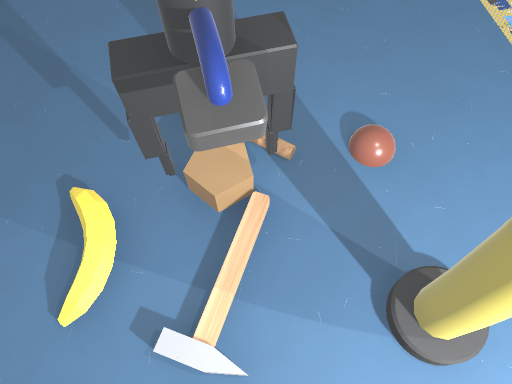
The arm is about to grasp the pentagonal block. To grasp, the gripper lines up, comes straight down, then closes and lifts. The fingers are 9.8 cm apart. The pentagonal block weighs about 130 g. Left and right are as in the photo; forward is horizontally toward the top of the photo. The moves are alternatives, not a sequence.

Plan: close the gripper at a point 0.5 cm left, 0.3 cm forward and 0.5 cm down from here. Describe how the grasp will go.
The fingers miss it, and close on air.

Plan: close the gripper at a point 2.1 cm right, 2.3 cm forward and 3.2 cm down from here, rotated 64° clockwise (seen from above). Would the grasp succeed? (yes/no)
no

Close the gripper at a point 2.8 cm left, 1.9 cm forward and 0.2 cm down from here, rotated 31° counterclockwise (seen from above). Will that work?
No

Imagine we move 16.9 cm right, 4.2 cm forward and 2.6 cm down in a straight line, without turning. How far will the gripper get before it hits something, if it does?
About 5.4 cm

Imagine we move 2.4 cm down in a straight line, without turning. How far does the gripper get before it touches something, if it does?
All the way

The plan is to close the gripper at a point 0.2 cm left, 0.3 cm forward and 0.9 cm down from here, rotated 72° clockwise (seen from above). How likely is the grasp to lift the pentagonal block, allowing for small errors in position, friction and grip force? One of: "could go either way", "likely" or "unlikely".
could go either way
